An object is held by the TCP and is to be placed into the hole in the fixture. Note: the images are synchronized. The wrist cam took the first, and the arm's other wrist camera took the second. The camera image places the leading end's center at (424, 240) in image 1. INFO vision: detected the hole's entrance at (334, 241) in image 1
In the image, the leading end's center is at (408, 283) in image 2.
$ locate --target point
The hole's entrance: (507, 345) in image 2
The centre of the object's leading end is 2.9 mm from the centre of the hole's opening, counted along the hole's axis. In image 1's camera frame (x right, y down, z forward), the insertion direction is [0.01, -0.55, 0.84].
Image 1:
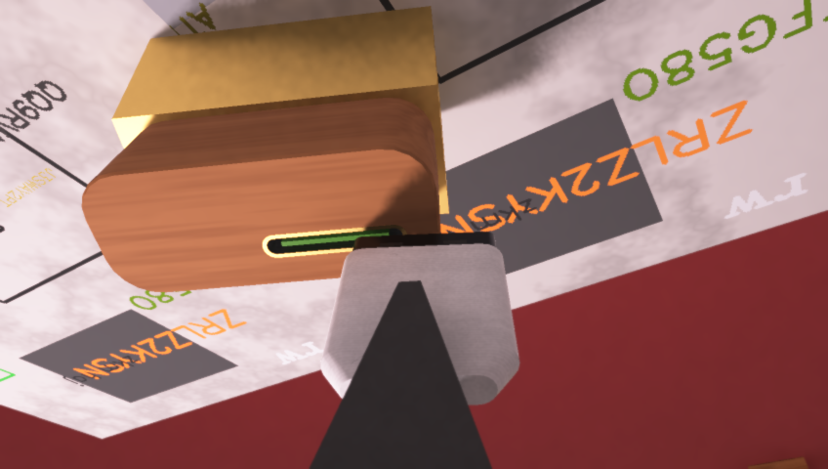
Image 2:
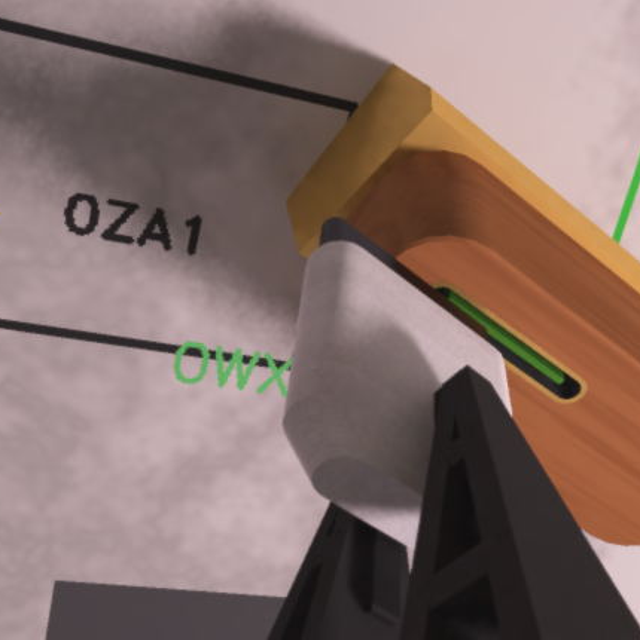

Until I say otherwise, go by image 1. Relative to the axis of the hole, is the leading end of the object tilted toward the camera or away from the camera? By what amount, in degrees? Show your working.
If it were straight, the object would be seen about 34° from end-on
It's seen about 34° from end-on
Its back end leans 34 - 34 = 0°
=> 0°

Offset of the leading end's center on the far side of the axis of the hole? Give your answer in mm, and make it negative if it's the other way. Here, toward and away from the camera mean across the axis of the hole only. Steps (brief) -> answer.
Image 1: leading end at (424, 240), hole at (334, 241)
Image 2: leading end at (408, 283), hole at (507, 345)
Let g be the gap along the axis, d the offset away from image 1's camera, and s the offset to the right in image 1
s ≈ 21.6 mm
In image 1 it looks -4.8 mm out along the axis: 0.57 g + 0.81 d - 0.11 s = -4.8
In image 2 it looks -11.8 mm out along the axis: 0.62 g - 0.33 d - 0.71 s = -11.8
Solving: g = 3.0 mm, d = -5.1 mm
=> -5.1

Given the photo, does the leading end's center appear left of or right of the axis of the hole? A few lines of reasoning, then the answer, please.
Leading end at (424, 240), hole at (334, 241)
Gap along the axis ≈ 2.9 mm
Pushed straight in, it lands at (424, 234)
Its miss has a component of 88.2 px right
Scale that way ≈ 4.08 px/mm
Offset = 88.2 / 4.08 = 21.6 mm
=> right

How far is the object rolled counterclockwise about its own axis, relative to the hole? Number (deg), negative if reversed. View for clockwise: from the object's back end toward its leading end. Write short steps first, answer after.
Across its leading end, its midline runs from (356, 243) to (493, 238)
Matched to the hole, that would run from (356, 245) to (493, 235)
So it's rolled about 2° clockwise
=> -2
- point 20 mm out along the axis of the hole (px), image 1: (322, 292)
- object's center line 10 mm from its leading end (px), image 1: (423, 265)
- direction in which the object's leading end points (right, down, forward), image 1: [0.04, -0.55, 0.84]
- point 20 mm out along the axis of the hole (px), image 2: (519, 428)
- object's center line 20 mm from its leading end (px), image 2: (409, 366)
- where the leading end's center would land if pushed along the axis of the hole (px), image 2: (408, 272)

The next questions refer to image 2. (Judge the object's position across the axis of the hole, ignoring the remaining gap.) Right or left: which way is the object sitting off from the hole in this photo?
left

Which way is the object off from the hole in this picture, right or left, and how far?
Left, 15.2 mm
